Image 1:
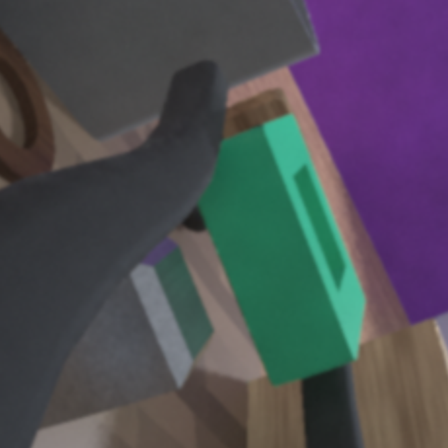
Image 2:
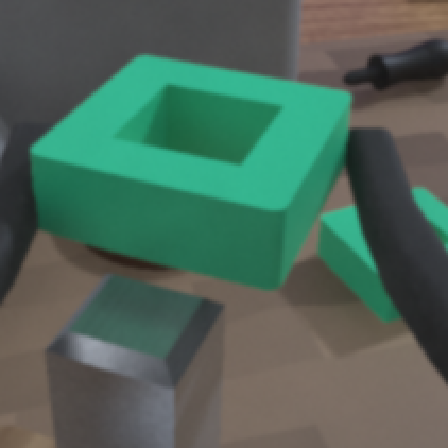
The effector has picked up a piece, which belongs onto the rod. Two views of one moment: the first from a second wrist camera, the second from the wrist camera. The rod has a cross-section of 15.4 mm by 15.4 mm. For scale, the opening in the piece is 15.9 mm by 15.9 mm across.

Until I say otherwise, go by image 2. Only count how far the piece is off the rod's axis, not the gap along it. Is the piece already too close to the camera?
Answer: No
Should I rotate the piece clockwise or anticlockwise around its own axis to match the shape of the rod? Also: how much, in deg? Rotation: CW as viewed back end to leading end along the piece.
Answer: Anticlockwise, 1°
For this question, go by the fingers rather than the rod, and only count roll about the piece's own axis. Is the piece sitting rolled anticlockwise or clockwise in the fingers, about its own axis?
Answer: Clockwise
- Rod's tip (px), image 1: (185, 300)
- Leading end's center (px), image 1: (247, 251)
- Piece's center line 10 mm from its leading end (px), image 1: (316, 226)
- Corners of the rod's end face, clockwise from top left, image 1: (153, 266), (179, 245), (214, 330), (193, 361)
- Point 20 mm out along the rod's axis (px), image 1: (349, 242)
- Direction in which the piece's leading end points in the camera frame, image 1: [-0.92, 0.36, 0.17]
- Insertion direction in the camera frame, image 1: [-0.91, 0.36, 0.18]
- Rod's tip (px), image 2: (137, 314)
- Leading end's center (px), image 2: (199, 196)
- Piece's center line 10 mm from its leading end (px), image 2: (200, 126)
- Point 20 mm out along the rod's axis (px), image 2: (133, 160)
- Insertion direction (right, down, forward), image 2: [-0.01, 0.92, 0.40]
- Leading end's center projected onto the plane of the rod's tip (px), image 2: (198, 225)
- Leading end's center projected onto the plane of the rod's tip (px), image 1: (218, 262)
